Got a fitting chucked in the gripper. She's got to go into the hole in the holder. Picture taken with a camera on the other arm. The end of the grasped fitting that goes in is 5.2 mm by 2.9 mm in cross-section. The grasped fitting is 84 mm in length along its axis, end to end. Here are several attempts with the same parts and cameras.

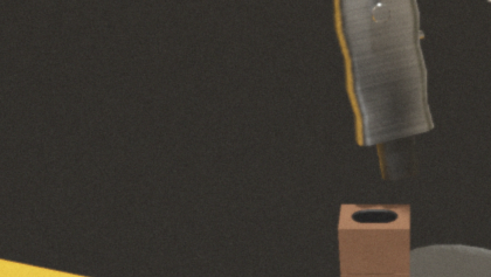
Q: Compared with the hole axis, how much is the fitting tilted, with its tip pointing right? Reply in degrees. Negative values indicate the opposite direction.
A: +8
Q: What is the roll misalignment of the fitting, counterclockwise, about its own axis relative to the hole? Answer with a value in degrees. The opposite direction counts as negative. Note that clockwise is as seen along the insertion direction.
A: +15
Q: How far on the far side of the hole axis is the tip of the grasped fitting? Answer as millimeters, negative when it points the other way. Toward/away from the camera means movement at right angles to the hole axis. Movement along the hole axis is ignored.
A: +2.3

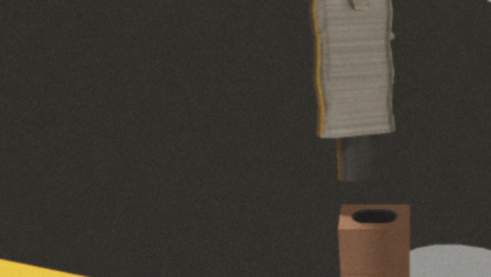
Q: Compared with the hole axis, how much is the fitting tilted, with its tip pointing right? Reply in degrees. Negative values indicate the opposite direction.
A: 0
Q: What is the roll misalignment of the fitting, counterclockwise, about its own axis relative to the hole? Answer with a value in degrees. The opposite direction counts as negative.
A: +24

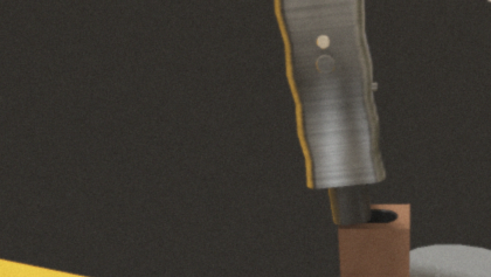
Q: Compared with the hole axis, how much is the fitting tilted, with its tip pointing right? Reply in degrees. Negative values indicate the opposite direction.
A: +6
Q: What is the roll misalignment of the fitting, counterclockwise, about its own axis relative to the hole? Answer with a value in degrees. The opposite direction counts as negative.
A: +1
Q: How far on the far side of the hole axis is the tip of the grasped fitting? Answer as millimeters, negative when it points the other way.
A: -1.5

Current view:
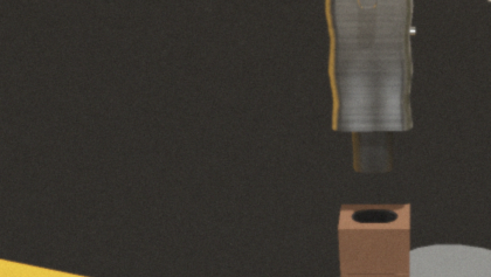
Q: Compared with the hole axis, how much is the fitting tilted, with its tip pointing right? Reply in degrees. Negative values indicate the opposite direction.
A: 0
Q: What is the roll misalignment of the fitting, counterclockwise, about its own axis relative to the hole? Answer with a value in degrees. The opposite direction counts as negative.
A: 0
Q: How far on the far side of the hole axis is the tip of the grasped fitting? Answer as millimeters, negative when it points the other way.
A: 0.0

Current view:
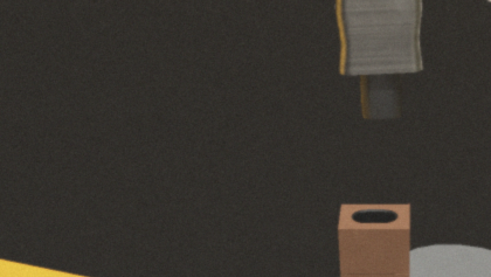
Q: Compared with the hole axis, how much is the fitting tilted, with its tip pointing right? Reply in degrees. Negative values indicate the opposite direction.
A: +1
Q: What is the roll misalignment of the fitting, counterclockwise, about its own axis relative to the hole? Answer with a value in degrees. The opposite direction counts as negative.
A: +5
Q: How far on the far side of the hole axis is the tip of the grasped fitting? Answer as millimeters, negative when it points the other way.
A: +1.5

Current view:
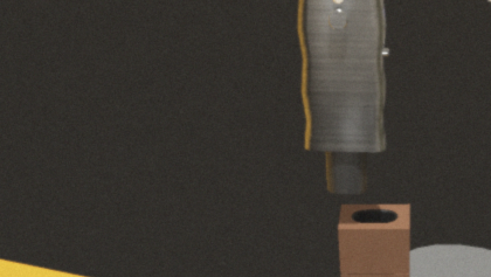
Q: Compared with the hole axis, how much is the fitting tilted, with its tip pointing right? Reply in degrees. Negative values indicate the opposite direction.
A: -1
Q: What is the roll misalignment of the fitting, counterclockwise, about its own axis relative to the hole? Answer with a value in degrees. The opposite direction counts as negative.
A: -3
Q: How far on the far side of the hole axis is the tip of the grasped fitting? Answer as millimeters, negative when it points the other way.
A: -2.1
